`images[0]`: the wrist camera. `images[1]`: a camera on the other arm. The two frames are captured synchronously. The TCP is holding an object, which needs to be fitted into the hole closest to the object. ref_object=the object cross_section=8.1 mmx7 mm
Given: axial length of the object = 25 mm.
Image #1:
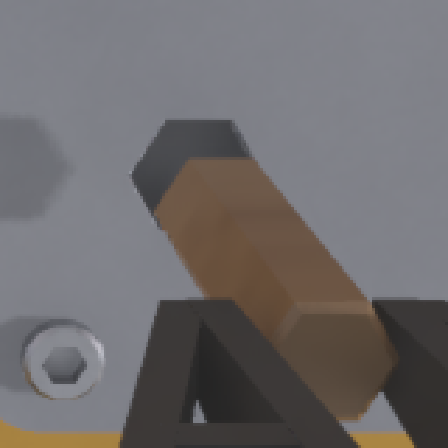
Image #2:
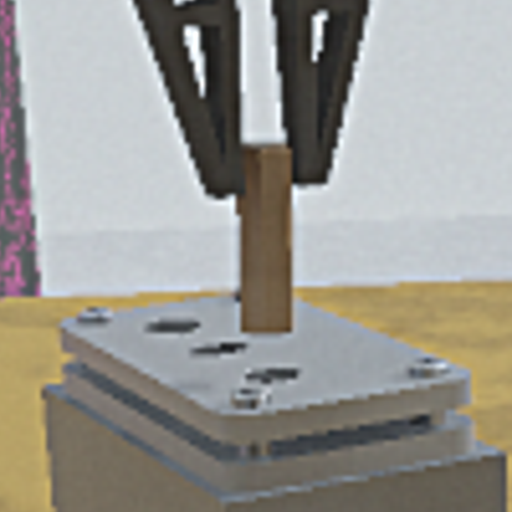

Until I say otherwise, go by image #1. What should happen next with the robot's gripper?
It's lined up and straight, so slide it straight in.
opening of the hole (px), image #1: [195, 176]
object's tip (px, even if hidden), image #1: [215, 208]
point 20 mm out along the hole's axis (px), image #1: [270, 283]
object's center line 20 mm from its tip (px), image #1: [305, 331]
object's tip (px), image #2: [268, 330]
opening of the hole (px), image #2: [271, 375]
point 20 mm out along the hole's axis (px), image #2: [262, 227]
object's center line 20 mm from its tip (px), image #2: [264, 180]
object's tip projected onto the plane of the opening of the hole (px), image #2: [271, 375]
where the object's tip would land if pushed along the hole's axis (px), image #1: [194, 178]
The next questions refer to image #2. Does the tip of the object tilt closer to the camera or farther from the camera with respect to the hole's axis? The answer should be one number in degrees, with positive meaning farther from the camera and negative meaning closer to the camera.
+1
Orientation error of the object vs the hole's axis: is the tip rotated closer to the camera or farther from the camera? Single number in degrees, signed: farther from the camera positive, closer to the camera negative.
+1
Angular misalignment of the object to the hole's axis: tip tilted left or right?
left
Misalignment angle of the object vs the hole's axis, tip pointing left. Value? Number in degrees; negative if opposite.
+2
